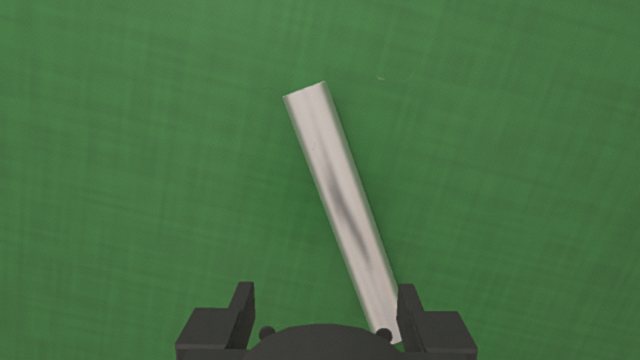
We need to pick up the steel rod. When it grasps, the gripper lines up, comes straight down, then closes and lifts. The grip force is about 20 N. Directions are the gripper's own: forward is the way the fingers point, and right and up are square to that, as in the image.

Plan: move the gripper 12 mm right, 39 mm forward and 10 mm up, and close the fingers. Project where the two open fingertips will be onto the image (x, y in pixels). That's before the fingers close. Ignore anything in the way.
[291, 238] and [407, 239]

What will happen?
It's held firmly, and lifts cleanly.

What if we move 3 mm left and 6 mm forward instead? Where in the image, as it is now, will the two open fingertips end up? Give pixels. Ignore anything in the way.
[250, 290] and [386, 292]

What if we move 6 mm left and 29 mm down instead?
[245, 356] and [380, 358]

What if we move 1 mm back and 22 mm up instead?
[253, 251] and [399, 252]

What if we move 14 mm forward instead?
[261, 281] and [391, 283]

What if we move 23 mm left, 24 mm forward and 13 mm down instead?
[218, 294] and [339, 296]

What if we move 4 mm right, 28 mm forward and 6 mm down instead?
[273, 278] and [393, 280]

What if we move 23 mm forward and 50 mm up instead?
[260, 172] and [394, 173]
